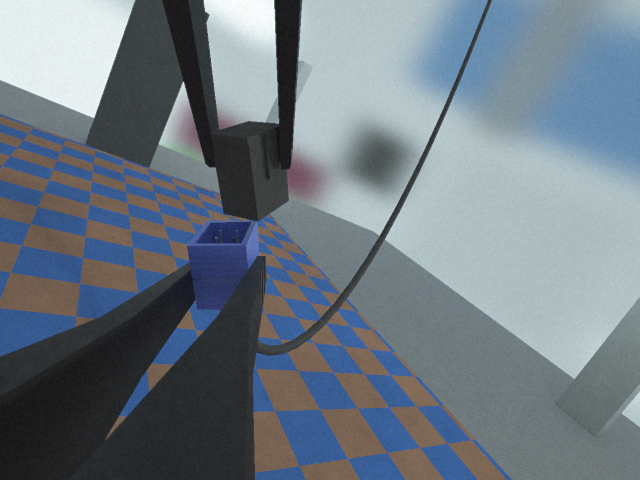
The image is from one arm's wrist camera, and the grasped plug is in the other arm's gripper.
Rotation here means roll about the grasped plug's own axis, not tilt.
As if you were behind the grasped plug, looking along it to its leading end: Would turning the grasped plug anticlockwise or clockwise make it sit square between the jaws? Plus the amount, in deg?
28 degrees anticlockwise
